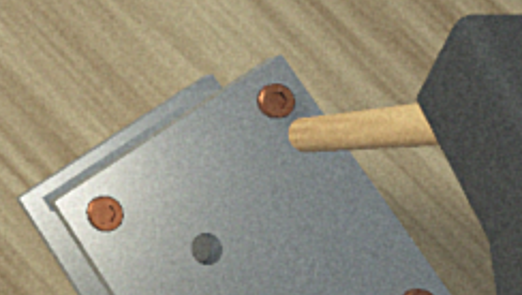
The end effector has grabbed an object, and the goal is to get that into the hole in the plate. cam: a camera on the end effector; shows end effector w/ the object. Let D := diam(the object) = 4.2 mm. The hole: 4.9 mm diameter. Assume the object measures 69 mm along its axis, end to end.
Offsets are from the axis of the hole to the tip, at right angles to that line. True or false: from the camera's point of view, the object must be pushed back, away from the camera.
True
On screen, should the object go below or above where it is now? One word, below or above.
below
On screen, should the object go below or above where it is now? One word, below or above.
below
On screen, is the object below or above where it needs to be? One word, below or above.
above
